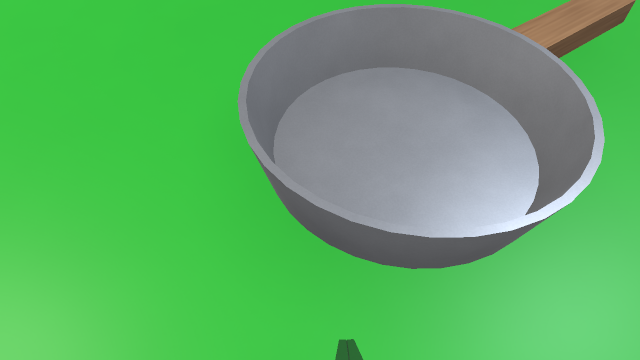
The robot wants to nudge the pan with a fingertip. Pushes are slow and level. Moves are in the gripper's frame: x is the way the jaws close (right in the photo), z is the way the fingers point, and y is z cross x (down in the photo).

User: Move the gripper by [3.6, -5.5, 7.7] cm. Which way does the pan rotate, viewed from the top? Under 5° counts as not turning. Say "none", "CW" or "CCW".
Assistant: none

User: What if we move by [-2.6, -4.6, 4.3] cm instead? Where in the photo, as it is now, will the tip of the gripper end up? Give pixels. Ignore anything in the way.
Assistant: [271, 184]

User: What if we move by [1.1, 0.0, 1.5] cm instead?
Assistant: [372, 329]
